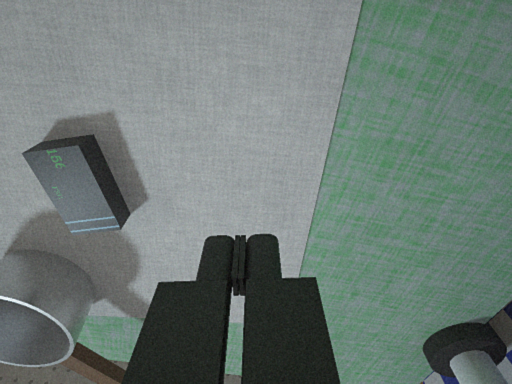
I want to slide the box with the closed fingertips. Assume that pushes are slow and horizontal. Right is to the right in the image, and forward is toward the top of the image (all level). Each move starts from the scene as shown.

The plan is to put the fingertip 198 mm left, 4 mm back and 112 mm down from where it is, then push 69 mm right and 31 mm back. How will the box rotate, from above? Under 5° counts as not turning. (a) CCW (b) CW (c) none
b

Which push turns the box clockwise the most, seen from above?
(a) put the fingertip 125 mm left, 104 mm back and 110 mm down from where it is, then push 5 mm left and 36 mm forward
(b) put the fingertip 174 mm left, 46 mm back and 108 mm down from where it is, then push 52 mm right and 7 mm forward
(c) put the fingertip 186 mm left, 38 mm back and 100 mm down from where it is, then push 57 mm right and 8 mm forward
(c)

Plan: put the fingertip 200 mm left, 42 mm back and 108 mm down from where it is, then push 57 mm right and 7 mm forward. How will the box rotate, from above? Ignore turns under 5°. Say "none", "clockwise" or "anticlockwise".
none

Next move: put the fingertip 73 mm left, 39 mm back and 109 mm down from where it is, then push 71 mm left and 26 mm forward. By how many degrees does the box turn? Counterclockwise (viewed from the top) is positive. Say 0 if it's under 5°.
44

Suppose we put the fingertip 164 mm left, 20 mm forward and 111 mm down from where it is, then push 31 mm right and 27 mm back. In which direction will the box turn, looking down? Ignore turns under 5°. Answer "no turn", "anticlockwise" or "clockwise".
clockwise

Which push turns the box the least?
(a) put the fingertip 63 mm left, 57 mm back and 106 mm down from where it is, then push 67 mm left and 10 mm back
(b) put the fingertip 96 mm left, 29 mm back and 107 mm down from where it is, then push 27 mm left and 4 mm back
(b)

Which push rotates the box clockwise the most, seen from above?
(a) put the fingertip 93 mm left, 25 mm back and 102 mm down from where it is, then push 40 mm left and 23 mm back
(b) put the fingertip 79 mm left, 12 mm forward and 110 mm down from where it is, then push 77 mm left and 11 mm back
(a)

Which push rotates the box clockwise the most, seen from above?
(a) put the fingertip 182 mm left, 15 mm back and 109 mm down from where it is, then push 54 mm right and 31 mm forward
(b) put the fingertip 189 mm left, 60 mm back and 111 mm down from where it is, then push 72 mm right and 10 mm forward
(a)
